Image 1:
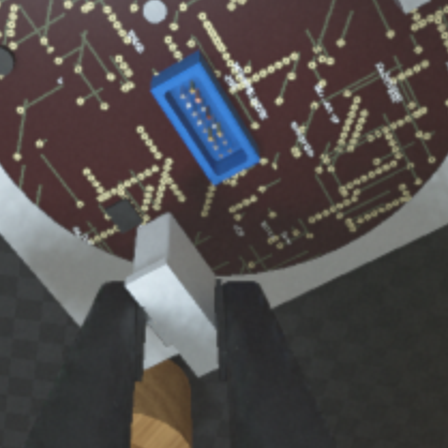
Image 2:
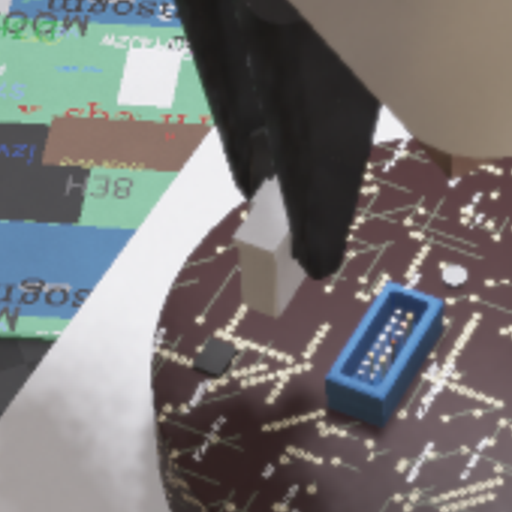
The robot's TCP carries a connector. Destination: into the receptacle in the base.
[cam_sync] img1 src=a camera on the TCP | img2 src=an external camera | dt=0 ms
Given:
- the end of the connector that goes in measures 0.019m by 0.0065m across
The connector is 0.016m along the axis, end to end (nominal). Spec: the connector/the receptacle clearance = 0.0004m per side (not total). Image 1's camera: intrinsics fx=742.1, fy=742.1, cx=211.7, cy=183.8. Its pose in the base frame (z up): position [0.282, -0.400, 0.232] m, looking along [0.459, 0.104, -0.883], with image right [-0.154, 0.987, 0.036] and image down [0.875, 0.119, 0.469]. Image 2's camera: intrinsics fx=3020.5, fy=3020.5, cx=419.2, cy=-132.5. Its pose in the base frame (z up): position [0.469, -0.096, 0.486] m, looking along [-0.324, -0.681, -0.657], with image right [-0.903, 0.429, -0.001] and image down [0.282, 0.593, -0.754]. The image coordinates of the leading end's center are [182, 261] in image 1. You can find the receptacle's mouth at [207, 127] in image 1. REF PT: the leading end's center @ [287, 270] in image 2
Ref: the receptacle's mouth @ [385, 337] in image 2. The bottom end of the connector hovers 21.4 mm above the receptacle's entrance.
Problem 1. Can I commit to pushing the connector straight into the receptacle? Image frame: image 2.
No. Move the connector 15 mm right and 4 mm to the far side. Then guide it straight in.

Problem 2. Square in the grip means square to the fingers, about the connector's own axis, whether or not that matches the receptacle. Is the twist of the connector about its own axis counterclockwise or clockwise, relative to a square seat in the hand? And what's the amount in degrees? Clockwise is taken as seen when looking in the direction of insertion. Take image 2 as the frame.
31.6° counterclockwise
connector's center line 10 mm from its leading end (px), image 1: [183, 297]
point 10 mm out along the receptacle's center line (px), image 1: [208, 150]
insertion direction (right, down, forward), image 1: [-0.04, -0.47, 0.88]
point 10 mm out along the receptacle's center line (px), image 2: [384, 296]
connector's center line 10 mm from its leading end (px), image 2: [285, 227]
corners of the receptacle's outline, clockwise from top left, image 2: [391, 288], [431, 303], [378, 388], [338, 372]
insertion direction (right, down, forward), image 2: [0.00, 0.75, 0.66]
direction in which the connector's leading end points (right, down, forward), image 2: [0.00, 0.75, 0.66]
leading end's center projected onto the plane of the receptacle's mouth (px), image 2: [291, 359]
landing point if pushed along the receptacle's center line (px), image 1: [182, 199]
